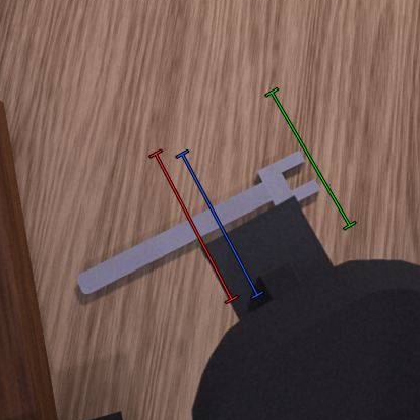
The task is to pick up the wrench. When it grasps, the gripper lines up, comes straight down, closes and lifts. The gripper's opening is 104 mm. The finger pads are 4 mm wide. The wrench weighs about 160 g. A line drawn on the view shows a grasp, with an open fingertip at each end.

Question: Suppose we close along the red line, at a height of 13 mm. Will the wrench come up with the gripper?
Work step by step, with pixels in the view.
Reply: Open fingertips: [155, 153] and [231, 299]
Way in: clear.
Between the pads: nothing. They close 5 mm short of it.
Answer: No.
